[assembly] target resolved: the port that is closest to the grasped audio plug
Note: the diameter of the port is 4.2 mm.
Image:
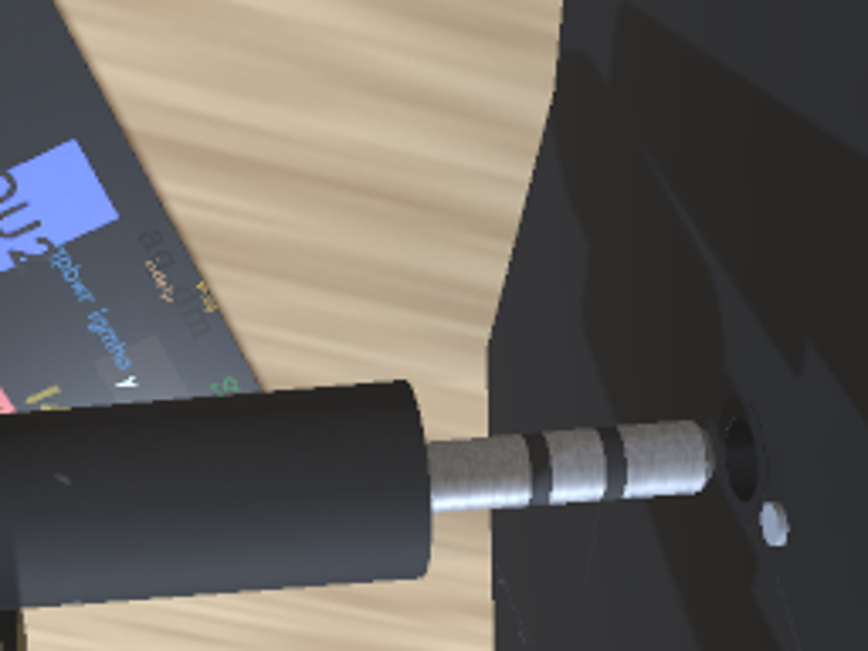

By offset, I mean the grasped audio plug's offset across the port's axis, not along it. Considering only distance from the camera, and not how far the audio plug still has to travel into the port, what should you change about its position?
Move it farther from the camera

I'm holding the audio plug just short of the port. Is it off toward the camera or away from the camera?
It's off toward the camera.
